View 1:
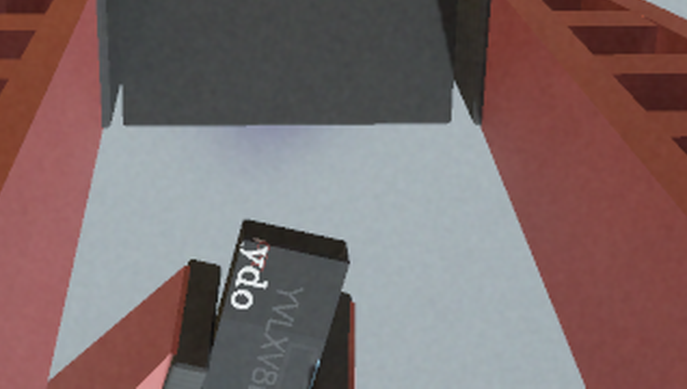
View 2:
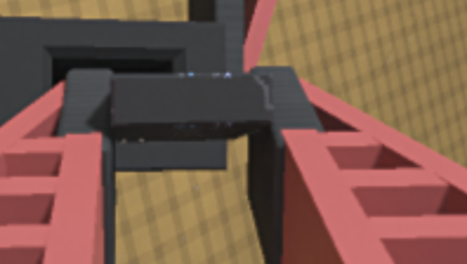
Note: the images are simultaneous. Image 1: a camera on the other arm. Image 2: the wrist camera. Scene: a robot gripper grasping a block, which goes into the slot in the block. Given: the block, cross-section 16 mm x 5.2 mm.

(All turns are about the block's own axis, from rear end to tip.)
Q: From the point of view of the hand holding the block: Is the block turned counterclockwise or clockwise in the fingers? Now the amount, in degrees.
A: 0°
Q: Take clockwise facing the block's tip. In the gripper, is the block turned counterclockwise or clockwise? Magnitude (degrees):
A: 0°
